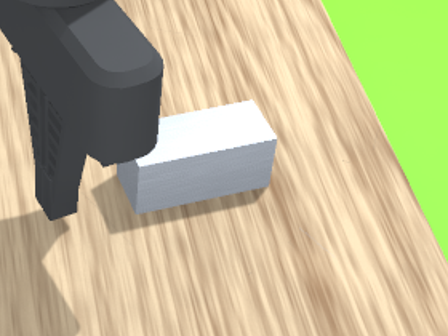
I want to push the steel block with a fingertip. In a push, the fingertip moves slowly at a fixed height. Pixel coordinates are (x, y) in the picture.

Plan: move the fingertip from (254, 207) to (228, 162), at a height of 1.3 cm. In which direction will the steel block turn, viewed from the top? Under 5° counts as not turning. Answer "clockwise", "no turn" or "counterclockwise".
counterclockwise
